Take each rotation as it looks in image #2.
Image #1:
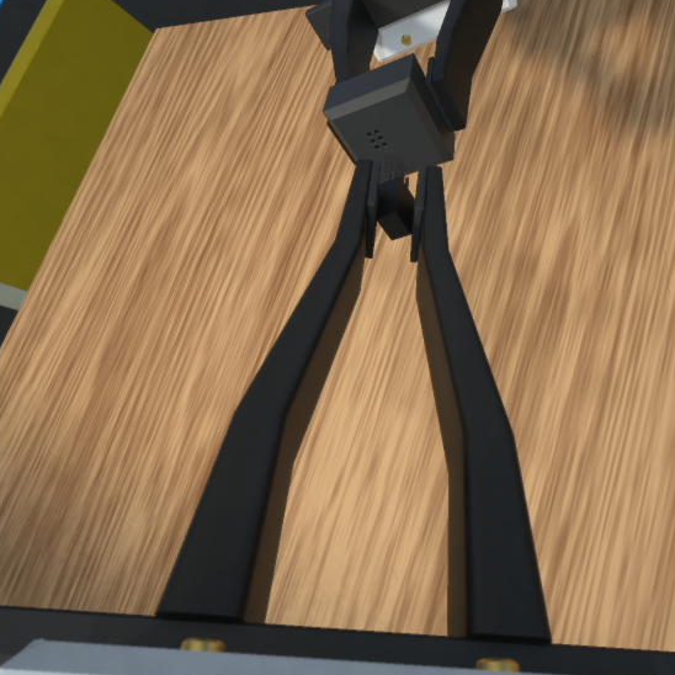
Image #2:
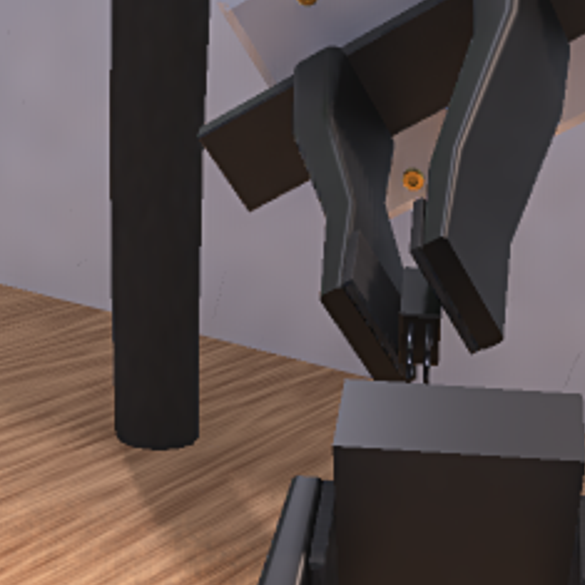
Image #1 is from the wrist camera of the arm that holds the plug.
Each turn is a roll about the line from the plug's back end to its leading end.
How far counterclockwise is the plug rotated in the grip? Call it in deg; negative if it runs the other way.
-32

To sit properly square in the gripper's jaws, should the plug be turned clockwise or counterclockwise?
counterclockwise
